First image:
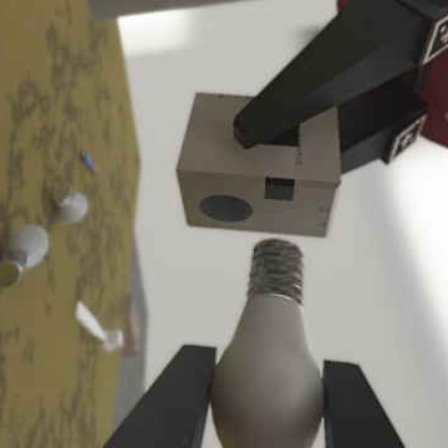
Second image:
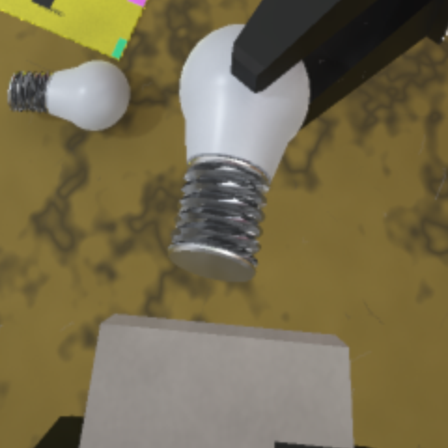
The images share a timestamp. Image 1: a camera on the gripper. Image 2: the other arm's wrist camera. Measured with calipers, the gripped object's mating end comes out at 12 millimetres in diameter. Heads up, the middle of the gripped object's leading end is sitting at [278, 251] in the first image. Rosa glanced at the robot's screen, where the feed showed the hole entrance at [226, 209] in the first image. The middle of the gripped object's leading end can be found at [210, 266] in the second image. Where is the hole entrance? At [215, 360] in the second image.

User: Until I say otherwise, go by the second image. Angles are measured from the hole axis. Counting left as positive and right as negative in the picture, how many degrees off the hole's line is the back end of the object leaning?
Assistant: -7°
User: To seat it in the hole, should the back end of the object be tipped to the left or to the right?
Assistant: left
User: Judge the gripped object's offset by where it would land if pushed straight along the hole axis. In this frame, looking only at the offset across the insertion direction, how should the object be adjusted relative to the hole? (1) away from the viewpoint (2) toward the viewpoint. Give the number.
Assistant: 1
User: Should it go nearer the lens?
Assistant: No
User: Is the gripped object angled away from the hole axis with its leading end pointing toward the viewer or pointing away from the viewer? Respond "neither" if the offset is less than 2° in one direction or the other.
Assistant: neither
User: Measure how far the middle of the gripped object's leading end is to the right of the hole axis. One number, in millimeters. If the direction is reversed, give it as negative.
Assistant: -2
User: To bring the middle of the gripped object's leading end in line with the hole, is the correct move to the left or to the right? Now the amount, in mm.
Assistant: Right, 2 mm
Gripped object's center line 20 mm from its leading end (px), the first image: [269, 360]
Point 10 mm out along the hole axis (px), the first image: [219, 254]
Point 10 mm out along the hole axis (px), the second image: [221, 275]
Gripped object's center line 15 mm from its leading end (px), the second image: [232, 151]
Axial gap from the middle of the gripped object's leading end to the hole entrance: 8 mm
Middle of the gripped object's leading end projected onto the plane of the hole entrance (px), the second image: [204, 342]
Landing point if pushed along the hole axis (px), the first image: [280, 216]
